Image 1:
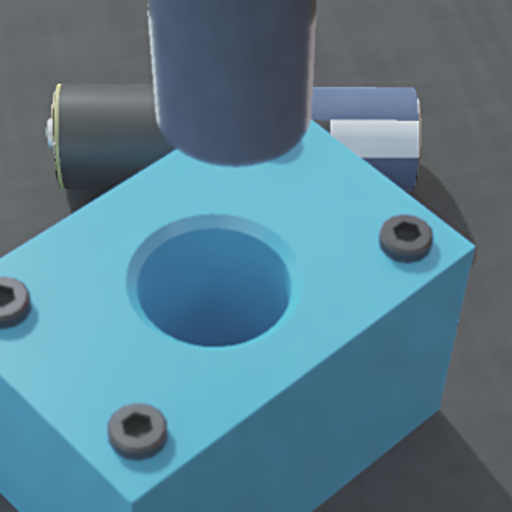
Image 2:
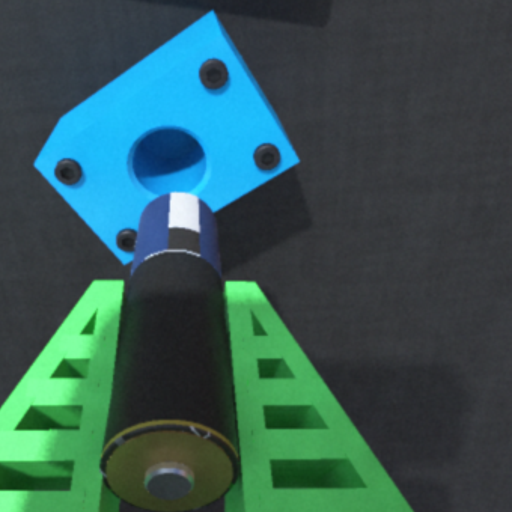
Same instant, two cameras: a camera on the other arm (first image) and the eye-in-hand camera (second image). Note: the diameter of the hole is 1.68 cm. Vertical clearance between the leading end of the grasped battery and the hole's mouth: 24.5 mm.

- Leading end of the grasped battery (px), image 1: (234,114)
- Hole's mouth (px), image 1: (214,279)
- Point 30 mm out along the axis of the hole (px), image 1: (211,60)
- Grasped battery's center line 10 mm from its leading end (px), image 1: (232,27)
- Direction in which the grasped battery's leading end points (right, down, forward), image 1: [-0.04, 0.54, 0.84]
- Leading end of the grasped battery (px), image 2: (177,226)
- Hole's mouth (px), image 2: (169,166)
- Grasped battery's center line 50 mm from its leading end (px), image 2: (169,474)
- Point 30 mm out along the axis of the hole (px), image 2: (166,236)
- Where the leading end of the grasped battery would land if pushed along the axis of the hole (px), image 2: (178,170)
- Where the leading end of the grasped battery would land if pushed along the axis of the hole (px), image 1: (233,285)
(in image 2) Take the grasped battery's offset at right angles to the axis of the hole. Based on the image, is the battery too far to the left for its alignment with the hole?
No
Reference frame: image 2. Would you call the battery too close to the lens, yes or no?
No
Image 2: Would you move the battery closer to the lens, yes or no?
Yes
